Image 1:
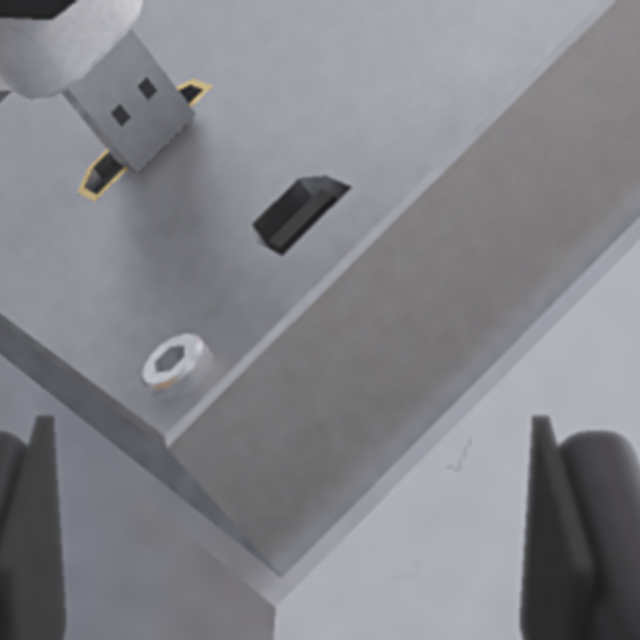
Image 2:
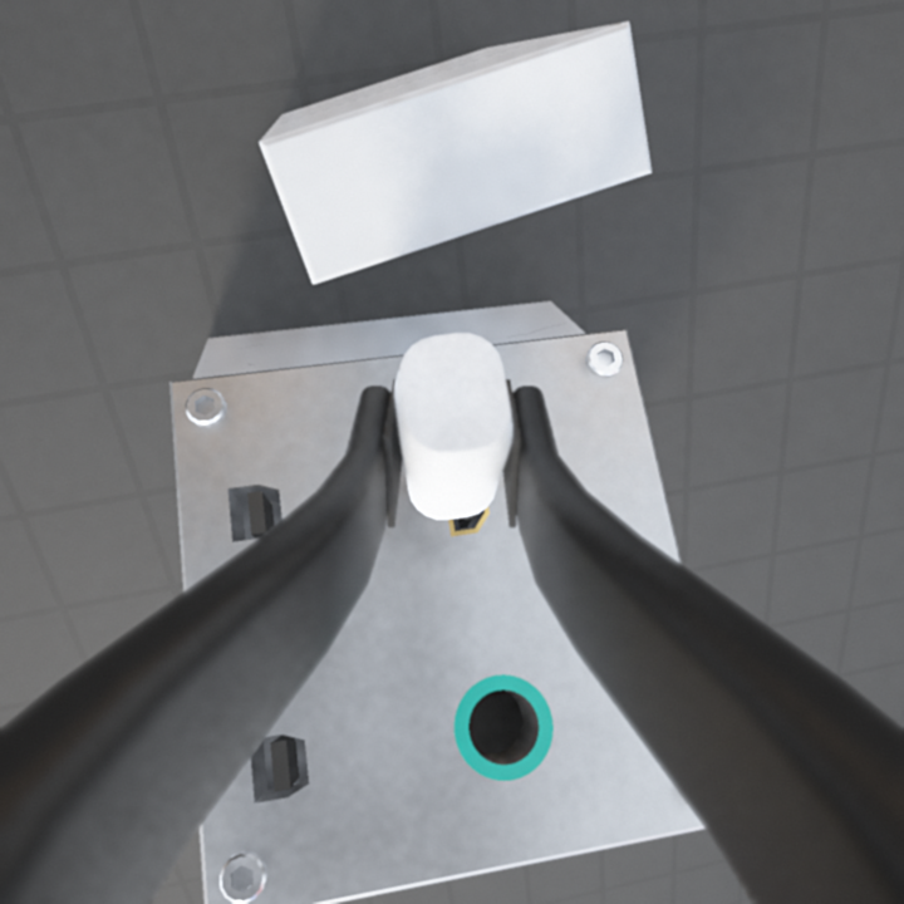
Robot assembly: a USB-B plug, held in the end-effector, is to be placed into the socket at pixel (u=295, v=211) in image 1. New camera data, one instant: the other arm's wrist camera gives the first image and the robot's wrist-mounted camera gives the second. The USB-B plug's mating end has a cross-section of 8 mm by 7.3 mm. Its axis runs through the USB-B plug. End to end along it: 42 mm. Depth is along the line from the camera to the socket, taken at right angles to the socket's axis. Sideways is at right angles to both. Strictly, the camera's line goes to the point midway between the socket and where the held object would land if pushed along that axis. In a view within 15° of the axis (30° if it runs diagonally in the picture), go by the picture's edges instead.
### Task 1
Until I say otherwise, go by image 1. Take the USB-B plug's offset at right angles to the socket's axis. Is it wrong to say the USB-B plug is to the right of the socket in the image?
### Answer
Yes
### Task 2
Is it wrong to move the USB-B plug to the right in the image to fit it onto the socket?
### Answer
No
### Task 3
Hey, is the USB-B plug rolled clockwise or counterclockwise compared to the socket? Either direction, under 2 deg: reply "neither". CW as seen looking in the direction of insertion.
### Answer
neither
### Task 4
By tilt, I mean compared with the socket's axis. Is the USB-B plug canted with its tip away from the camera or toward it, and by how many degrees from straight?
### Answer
Tip away from the camera, 4°
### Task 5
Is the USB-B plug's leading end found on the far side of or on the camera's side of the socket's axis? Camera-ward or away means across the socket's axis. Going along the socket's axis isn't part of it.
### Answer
Far side
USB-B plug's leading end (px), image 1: x=151, y=136
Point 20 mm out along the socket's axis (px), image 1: x=160, y=27
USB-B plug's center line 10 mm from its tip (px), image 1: x=90, y=59
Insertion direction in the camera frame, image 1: [0.53, 0.59, 0.61]
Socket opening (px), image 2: x=255, y=511
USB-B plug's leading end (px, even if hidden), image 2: x=448, y=487
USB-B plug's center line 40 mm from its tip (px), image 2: x=454, y=397
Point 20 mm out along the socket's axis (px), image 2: x=228, y=481
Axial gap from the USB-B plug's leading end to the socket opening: 0 mm
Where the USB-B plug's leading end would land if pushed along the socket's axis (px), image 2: x=448, y=487
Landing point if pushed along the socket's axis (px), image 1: x=153, y=139
